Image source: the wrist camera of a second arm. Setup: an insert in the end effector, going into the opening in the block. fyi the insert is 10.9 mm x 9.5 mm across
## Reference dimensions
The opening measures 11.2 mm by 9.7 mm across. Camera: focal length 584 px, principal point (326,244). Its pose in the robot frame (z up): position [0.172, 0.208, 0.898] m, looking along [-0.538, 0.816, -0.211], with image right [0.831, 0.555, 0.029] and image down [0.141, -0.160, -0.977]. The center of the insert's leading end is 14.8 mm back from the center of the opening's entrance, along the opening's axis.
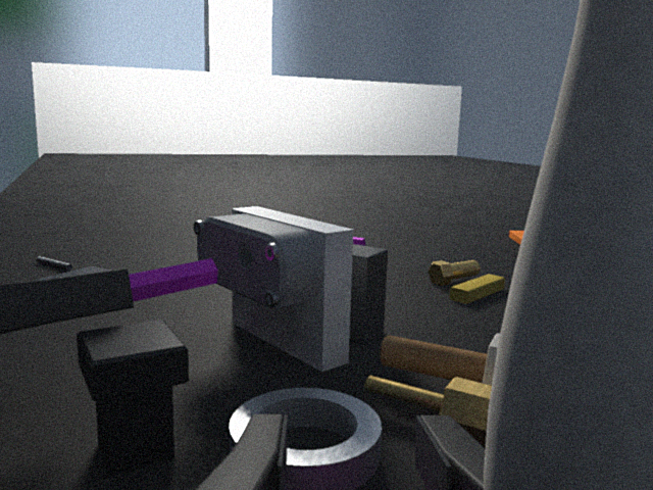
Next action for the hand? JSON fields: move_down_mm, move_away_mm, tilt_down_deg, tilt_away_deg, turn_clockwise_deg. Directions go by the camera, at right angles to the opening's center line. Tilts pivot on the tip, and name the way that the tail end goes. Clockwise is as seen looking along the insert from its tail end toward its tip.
{"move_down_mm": -4.1, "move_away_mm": -1.1, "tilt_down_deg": -2, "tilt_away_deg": -1, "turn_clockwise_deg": 18}

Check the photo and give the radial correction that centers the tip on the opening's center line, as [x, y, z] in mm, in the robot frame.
[-0.1, 0.0, 4.2]

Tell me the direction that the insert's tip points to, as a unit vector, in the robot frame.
[0.28, 0.96, 0.04]
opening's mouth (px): (244,255)
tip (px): (211,271)
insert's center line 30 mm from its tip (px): (133,287)
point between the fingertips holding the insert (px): (115,291)
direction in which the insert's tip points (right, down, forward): [0.77, -0.16, 0.62]
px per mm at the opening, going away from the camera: 1.3
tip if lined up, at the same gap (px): (210,260)
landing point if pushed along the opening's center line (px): (245,266)
